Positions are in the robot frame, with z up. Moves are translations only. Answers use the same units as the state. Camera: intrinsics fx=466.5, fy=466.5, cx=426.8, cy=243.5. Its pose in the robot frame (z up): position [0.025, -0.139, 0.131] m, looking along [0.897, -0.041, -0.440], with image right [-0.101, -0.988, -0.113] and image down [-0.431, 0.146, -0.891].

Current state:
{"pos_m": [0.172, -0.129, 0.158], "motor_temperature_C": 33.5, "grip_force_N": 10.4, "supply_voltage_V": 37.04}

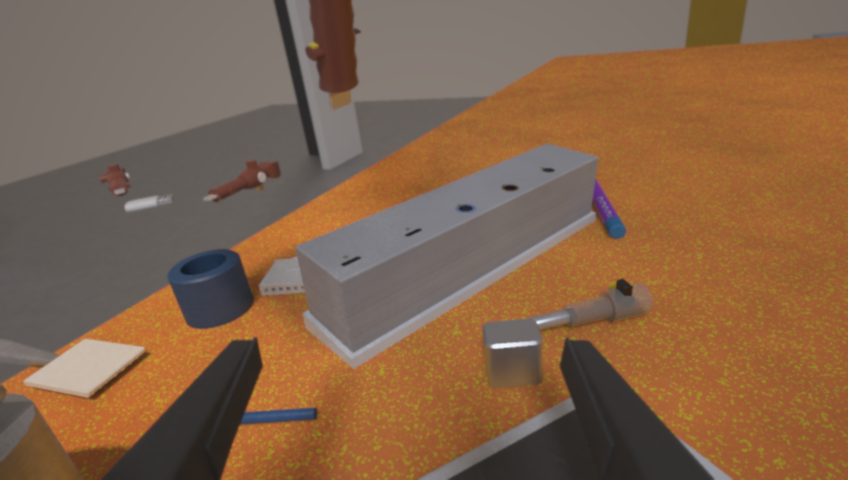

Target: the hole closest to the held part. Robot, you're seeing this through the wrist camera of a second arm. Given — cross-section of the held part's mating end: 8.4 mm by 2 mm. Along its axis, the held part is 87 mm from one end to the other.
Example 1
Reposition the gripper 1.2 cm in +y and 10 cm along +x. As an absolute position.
[0.272, -0.117, 0.158]

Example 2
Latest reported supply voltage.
37.04 V
